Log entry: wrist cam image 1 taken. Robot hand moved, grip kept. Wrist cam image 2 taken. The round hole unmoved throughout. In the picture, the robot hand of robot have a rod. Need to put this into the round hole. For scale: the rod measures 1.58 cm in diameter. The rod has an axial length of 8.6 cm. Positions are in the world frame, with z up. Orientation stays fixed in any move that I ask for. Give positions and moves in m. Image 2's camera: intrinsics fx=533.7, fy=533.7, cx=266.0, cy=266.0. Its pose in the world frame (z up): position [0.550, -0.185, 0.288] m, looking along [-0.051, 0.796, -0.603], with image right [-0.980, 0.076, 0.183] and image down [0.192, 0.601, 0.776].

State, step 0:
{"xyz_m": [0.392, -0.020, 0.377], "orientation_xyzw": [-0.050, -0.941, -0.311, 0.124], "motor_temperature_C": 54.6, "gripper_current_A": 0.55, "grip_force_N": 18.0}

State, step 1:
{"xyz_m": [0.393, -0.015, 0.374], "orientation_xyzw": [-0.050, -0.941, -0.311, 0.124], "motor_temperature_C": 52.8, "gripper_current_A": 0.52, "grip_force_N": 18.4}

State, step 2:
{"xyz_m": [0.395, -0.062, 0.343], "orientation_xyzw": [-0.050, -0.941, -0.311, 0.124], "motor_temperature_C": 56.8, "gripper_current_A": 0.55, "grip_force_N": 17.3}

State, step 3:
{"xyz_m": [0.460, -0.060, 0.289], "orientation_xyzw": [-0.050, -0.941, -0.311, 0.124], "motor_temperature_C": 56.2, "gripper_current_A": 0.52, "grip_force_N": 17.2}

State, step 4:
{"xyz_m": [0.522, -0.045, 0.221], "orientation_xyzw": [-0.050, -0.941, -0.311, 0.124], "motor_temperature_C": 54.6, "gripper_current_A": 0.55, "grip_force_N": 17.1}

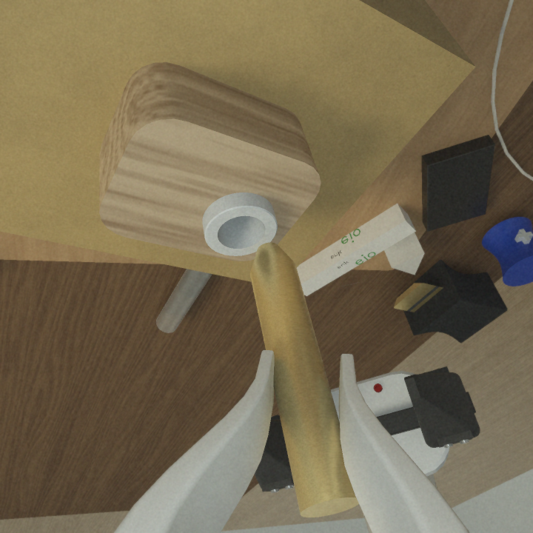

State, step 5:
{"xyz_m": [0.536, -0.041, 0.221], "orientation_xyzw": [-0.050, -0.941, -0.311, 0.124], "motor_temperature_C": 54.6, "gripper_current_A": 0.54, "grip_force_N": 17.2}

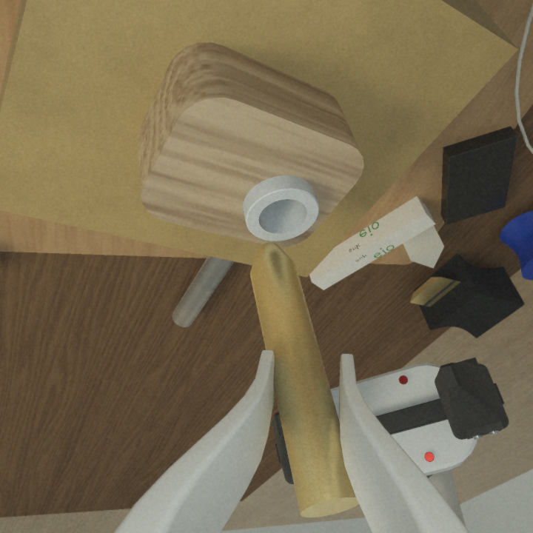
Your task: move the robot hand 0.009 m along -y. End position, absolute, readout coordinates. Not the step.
[0.536, -0.050, 0.221]
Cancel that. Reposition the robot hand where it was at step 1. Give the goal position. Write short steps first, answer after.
Now at [0.536, -0.041, 0.221]
Move by [-0.143, 0.026, 0.153]
x: 0.536 - 0.143 = 0.393
y: -0.041 + 0.026 = -0.015
z: 0.221 + 0.153 = 0.374
=> [0.393, -0.015, 0.374]
